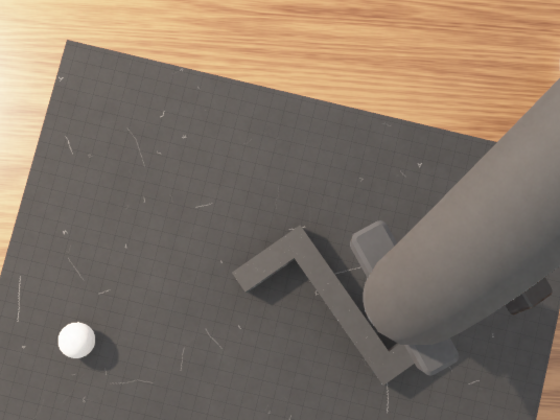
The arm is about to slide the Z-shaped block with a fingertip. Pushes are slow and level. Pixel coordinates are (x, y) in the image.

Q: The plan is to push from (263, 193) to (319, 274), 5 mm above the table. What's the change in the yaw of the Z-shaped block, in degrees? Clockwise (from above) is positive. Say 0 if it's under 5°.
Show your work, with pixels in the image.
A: In the image, it goes mostly down.
The center of mass is at (340, 304).
The push's line passes through the center of mass.
Pushing down, through the center of mass, slides it with almost no turn.
Answer: 0
